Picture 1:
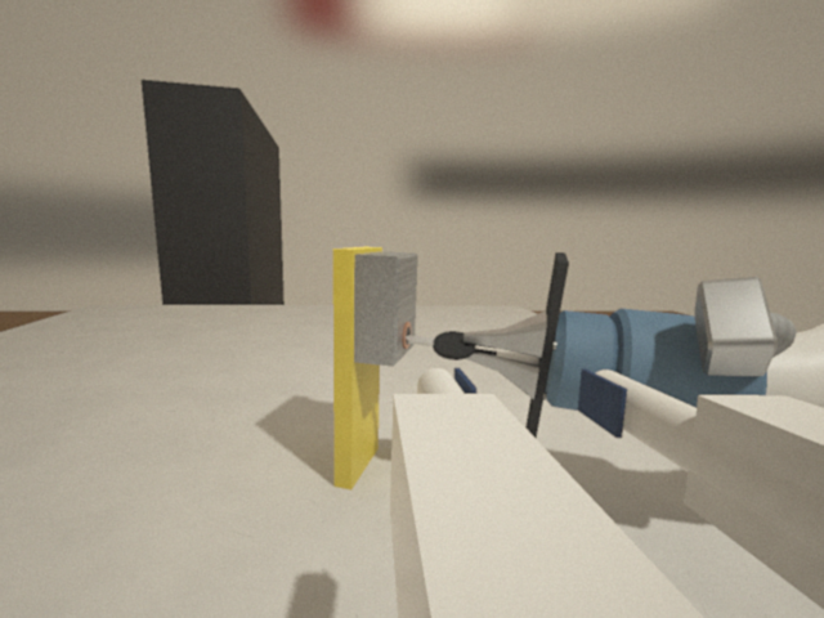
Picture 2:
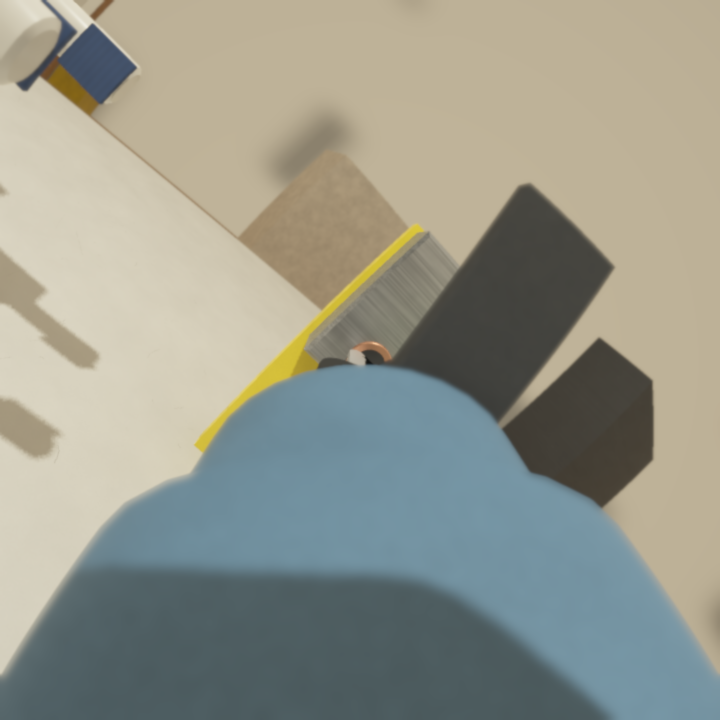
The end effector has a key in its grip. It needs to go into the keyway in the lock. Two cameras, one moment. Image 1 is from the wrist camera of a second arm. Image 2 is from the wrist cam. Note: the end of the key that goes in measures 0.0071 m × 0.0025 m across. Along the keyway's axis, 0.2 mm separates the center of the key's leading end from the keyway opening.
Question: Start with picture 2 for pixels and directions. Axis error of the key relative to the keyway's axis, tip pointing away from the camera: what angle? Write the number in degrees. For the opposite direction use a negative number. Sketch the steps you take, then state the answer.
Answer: If it were straight, the key would be seen about 16° from end-on
It's seen about 18° from end-on
Its back end leans 18 - 16 = 2° further from the camera, so its tip points nearer to the camera
Answer: -2
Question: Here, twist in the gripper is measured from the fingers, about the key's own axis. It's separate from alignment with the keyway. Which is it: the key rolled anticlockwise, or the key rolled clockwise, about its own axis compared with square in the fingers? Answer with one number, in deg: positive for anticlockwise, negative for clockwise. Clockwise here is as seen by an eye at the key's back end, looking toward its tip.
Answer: 8
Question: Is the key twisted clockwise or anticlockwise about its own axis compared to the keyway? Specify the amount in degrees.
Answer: anticlockwise, 20°
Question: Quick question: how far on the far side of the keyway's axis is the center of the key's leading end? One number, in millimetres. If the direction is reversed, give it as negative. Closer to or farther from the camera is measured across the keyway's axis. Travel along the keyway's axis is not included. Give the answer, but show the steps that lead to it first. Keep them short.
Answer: Picture 2: tip at [357, 353], keyway at [369, 364]
Picture 1: tip at [405, 338], keyway at [408, 335]
Let g be the gap along the axis, d the offset away from picture 2's camera, and s the offset to the right in picture 2
s ≈ -4.3 mm
In picture 2 it looks -5.3 mm out along the axis: 0.31 g + 0.95 d + 0.04 s = -5.3
In picture 1 it looks -1.4 mm out along the axis: 0.97 g + 0.22 d + 0.09 s = -1.4
Solving: g = 0.2 mm, d = -5.5 mm
Answer: -5.5
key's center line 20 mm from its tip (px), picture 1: [435, 342]
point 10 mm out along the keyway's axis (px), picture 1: [422, 336]
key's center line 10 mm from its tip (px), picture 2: [356, 361]
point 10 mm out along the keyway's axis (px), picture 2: [370, 372]
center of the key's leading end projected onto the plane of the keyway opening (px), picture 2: [357, 353]
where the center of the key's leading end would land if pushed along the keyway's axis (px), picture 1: [405, 338]
